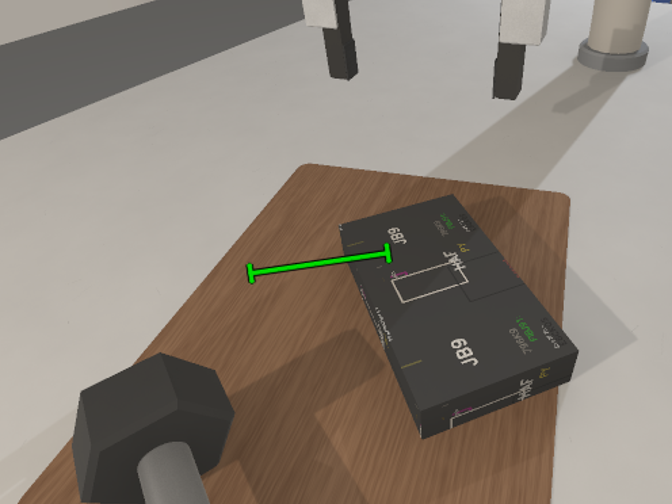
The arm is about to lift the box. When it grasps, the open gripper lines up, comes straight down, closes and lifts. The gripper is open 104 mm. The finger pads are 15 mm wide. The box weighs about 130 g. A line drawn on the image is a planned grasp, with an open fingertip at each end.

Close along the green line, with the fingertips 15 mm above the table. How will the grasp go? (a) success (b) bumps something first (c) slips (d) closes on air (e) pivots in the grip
b
